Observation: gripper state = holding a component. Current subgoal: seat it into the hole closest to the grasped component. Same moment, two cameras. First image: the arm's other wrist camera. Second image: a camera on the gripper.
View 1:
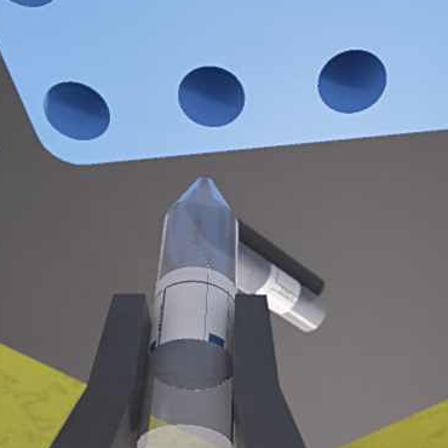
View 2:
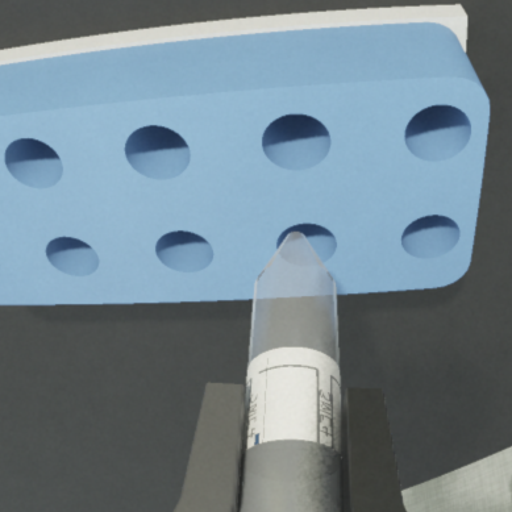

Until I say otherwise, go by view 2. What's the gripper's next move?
It's lined up and straight, so push it straight in.
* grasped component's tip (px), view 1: (204, 184)
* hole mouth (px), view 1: (211, 97)
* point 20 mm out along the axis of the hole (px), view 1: (208, 137)
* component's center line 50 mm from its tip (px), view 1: (193, 331)
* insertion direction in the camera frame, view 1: [0.01, -0.80, 0.61]
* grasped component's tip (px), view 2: (295, 238)
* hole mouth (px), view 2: (296, 142)
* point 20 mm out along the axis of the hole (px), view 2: (296, 185)
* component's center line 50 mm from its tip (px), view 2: (292, 419)
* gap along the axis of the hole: 40.6 mm
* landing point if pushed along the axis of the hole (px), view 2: (295, 142)
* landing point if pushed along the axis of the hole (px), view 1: (211, 97)

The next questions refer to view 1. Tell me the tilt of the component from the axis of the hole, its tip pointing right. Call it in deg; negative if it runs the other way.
-1

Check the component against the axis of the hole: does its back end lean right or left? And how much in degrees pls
right, 1°
